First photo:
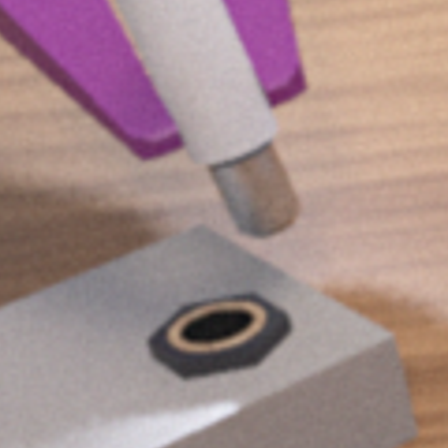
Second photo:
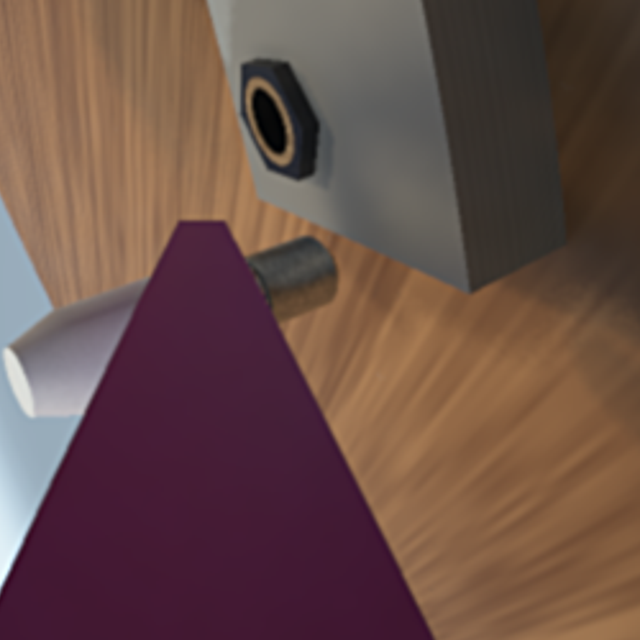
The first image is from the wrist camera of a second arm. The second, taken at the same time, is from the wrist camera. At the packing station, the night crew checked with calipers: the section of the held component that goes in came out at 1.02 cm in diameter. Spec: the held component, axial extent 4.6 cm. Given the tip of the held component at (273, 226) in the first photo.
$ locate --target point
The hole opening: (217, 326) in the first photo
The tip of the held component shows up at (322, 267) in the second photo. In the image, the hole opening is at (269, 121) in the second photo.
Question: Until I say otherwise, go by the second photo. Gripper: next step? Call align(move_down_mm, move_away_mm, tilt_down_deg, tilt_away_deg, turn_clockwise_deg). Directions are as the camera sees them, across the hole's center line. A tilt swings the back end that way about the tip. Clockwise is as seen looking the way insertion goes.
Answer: align(-22.3, 6.7, 3, 10, 0)
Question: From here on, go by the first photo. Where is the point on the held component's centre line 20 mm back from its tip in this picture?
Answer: (217, 105)
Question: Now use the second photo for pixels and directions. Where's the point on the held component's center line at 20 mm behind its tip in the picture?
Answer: (201, 313)
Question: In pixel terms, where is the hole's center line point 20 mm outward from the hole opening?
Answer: (146, 166)
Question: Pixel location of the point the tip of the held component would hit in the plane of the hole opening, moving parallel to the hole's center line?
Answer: (344, 257)
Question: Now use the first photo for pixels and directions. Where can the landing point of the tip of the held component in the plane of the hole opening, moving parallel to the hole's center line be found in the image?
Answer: (279, 248)
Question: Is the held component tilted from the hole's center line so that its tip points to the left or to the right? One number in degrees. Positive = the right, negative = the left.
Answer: +9
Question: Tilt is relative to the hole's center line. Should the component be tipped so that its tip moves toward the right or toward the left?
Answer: Its tip should move toward the left.
